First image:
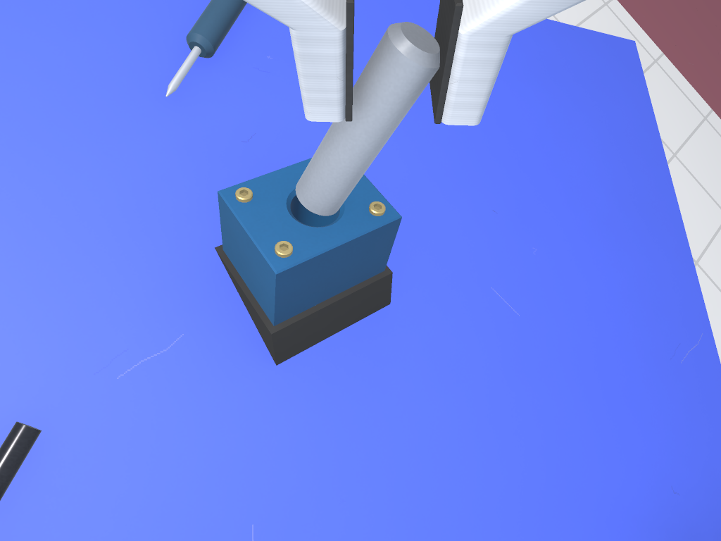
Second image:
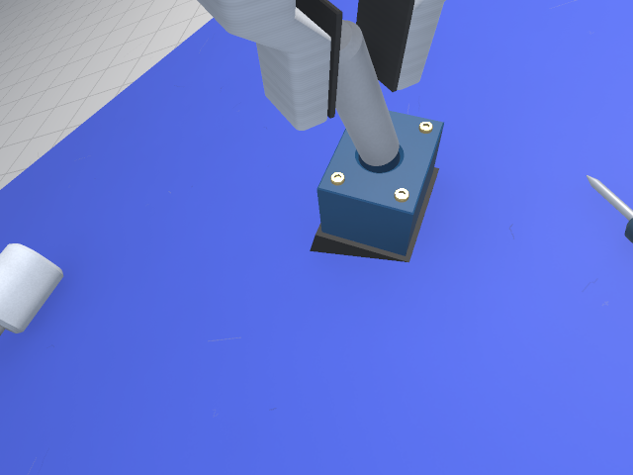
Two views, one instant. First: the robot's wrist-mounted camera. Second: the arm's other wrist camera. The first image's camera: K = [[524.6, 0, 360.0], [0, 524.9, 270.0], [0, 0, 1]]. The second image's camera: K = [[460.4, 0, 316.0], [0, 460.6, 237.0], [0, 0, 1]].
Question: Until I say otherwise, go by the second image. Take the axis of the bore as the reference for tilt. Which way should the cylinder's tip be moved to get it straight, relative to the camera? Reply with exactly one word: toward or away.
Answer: toward

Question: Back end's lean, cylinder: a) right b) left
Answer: b
